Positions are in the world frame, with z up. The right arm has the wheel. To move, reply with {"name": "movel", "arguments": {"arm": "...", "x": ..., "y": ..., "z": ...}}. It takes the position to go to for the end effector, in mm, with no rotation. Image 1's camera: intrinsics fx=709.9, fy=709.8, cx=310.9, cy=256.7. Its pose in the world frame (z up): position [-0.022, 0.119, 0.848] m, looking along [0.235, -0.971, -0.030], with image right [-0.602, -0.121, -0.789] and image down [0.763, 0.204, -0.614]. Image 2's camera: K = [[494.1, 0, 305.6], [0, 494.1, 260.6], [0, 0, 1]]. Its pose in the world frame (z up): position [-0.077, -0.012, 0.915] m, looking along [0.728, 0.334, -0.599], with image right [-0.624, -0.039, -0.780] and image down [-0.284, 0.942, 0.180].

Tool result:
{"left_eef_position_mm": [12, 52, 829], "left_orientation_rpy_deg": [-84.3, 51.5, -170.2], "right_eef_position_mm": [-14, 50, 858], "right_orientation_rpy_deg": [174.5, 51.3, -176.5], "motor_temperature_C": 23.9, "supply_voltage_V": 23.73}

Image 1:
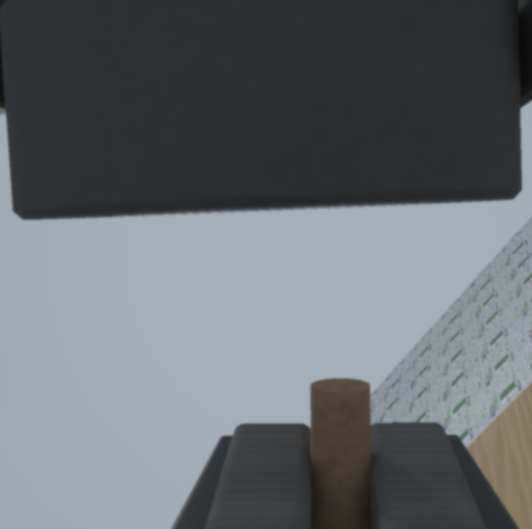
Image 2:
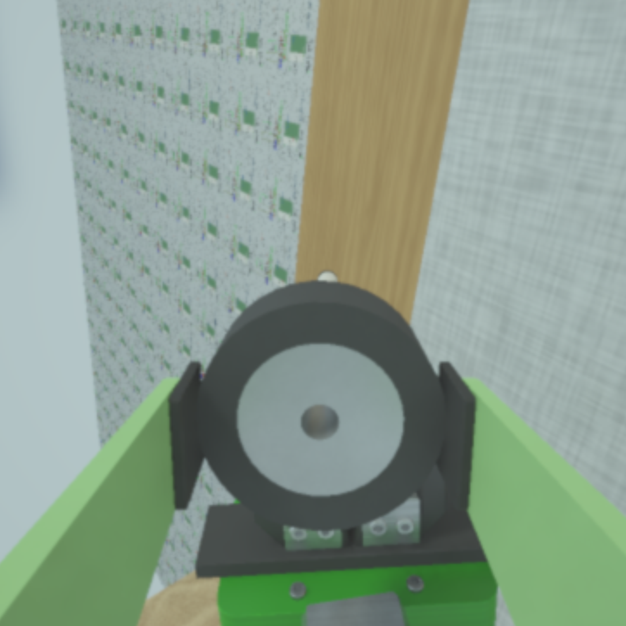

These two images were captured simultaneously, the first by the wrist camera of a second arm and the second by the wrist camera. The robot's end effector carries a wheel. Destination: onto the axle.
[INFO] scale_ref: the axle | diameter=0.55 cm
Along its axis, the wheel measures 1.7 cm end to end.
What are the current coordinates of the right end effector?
[-14, 50, 858]
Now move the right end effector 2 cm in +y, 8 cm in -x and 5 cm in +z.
{"name": "movel", "arguments": {"arm": "right", "x": -94, "y": 70, "z": 908}}
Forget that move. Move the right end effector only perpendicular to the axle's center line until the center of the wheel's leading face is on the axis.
{"name": "movel", "arguments": {"arm": "right", "x": -19, "y": 55, "z": 853}}
